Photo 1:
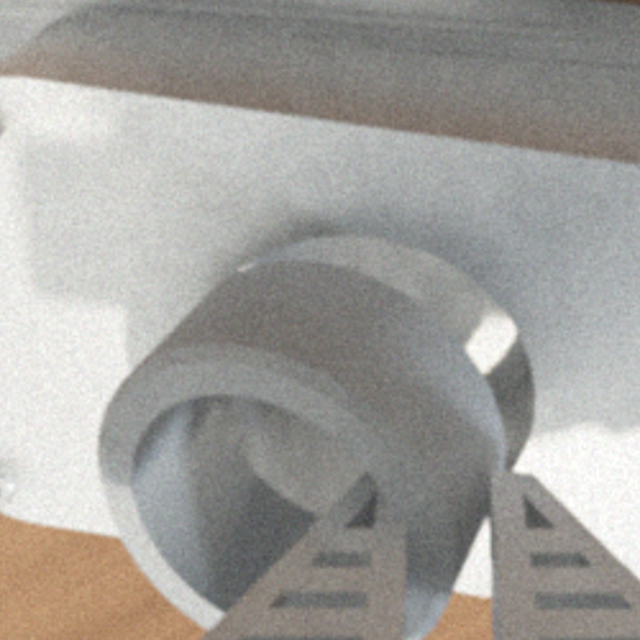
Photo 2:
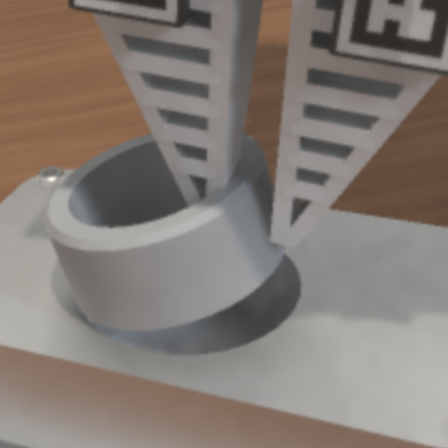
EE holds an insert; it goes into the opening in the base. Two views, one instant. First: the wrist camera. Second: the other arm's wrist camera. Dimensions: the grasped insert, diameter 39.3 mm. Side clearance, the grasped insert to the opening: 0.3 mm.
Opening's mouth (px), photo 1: (360, 392)
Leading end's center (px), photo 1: (335, 417)
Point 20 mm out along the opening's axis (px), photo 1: (323, 509)
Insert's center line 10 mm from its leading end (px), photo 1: (295, 474)
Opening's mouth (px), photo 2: (190, 285)
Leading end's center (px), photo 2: (178, 262)
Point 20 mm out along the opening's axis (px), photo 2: (183, 190)
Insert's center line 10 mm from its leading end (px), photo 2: (162, 215)
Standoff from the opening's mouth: 5.0 mm
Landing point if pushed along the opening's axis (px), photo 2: (180, 284)
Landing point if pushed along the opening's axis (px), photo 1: (343, 391)
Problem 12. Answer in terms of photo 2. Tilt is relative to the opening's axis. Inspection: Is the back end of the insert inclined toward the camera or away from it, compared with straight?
The back end is inclined 2.4° away from the camera.
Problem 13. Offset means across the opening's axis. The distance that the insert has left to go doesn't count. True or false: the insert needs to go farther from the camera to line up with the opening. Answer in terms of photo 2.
False
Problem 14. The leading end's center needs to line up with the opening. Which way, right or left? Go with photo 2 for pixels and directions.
Right
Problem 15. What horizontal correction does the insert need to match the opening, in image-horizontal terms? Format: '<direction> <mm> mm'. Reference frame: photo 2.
right 1.8 mm
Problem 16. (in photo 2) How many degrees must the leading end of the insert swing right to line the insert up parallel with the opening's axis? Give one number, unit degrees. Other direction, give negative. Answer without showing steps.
-12.6
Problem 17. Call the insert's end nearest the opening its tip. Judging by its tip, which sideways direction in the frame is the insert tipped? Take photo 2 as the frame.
Right
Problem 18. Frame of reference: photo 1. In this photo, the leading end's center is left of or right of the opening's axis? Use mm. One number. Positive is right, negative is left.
-1.8
